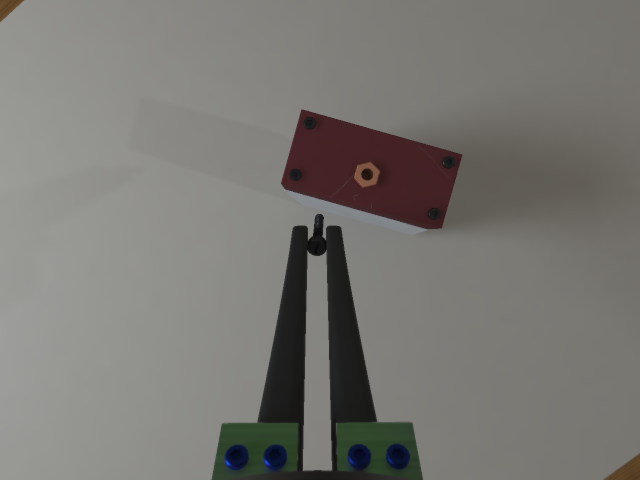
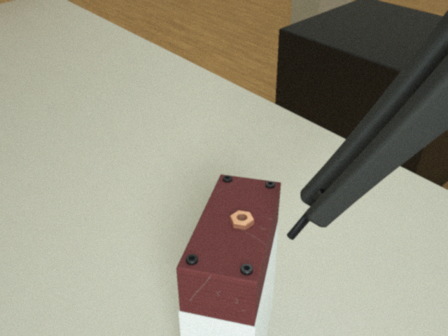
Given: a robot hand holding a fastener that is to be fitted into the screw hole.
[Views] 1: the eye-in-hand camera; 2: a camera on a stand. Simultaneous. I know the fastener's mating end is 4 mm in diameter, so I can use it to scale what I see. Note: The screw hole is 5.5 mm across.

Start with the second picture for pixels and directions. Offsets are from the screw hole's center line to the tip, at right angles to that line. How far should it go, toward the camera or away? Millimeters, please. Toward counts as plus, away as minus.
-18.5 mm
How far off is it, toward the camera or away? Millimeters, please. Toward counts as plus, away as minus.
+18.5 mm
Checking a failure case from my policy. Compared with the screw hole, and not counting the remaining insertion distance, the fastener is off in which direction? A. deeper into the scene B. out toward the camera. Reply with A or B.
B
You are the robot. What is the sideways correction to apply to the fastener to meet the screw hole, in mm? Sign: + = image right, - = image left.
-22.8 mm
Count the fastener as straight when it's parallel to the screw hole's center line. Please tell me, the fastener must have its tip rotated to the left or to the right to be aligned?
To the right.
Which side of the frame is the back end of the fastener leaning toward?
Right
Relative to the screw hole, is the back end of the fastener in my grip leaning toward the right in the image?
Yes
